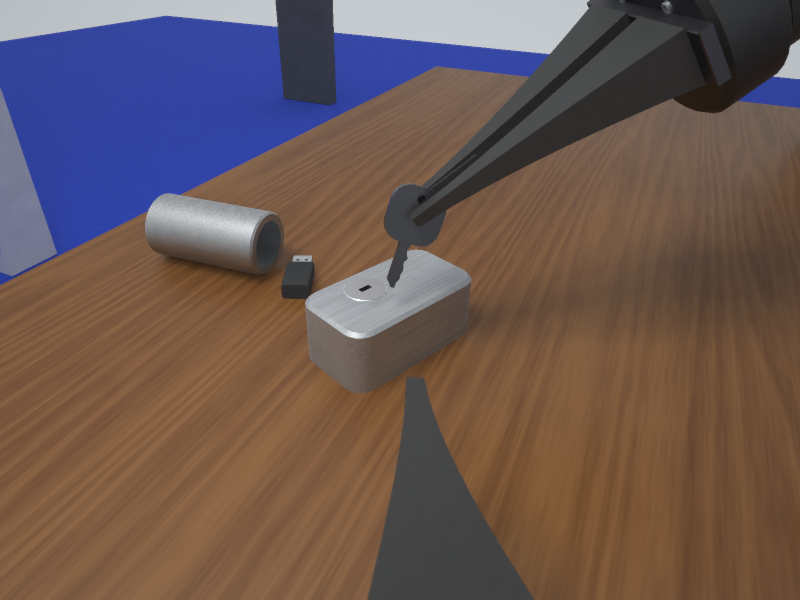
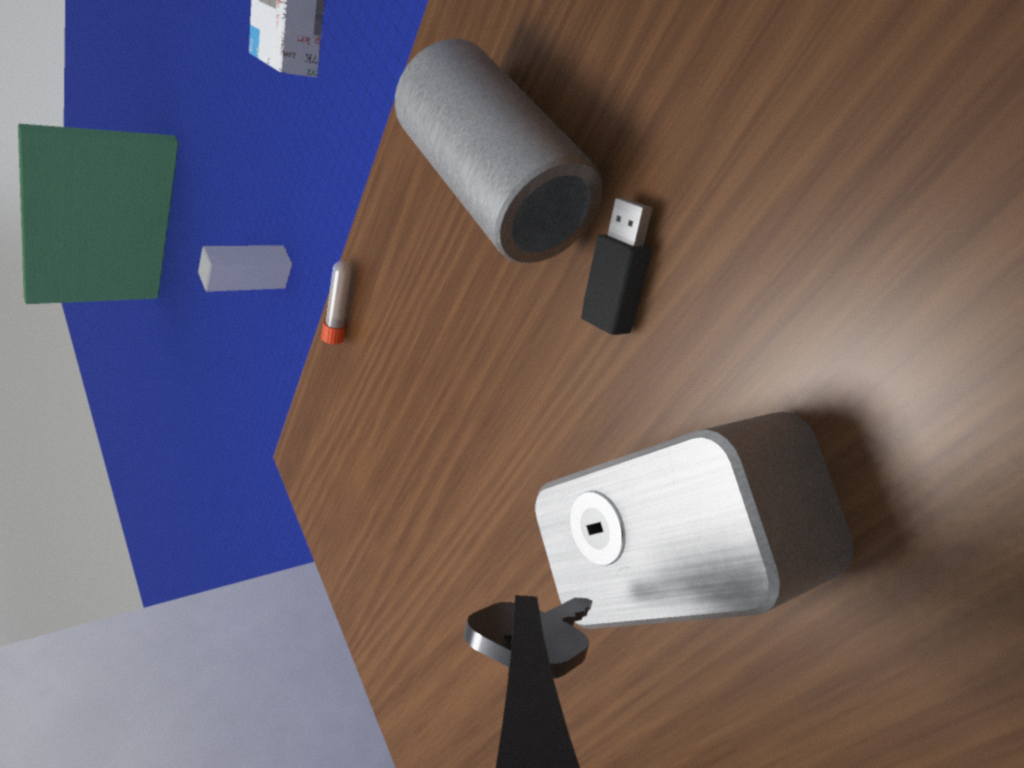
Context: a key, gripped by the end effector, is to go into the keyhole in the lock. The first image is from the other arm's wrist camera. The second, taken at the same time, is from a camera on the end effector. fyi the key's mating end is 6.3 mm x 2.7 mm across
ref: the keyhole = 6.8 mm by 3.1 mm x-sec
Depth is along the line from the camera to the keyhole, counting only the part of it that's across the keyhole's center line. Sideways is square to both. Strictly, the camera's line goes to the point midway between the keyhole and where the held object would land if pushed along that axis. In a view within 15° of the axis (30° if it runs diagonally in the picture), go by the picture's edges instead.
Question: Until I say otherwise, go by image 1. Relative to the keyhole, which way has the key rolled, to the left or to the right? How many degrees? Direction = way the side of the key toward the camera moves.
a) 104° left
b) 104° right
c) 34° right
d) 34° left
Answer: d

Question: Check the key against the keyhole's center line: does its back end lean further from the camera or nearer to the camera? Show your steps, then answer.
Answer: If it were straight, the key would be seen about 58° from end-on
It's seen about 76° from end-on
Its back end leans 76 - 58 = 18° further from the camera, so its tip points nearer to the camera
=> further

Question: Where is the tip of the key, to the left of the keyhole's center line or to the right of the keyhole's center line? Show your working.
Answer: Tip at (391, 286), keyhole at (365, 288)
Gap along the axis ≈ 9.9 mm
Pushed straight in, it lands at (391, 304)
Its miss has a component of 26.0 px to the right
Scale that way ≈ 2.07 px/mm
Offset = 26.0 / 2.07 = 12.6 mm
=> right

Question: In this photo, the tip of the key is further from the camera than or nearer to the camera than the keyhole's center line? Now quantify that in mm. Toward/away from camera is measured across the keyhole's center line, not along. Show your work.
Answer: Image 1: tip at (391, 286), keyhole at (365, 288)
Image 2: tip at (588, 603), keyhole at (594, 528)
Let g be the gap along the axis, d the offset away from image 1's camera, and s the offset to the right in image 1
s ≈ 12.6 mm
In image 1 it looks 0.7 mm out along the axis: 0.84 g + 0.53 d - 0.01 s = 0.7
In image 2 it looks 8.1 mm out along the axis: 0.76 g - 0.45 d - 0.46 s = 8.1
Solving: g = 9.9 mm, d = -14.1 mm
=> nearer, 14.1 mm

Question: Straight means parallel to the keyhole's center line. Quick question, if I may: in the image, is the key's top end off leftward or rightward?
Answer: It is off 17° rightward.

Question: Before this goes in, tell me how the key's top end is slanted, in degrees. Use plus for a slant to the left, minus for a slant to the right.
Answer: -17°
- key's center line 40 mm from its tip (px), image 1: (418, 204)
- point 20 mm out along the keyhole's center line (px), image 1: (364, 252)
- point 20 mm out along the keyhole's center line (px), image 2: (541, 545)
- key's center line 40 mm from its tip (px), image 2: (516, 643)
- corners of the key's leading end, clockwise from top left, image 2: (586, 597), (592, 600), (590, 609), (584, 607)
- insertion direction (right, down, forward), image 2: [0.79, -0.12, 0.60]
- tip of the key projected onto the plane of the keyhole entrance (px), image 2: (614, 593)

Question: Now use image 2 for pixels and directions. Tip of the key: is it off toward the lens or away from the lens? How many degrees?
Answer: Away from the lens, 24°

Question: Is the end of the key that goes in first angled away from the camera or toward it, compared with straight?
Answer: away
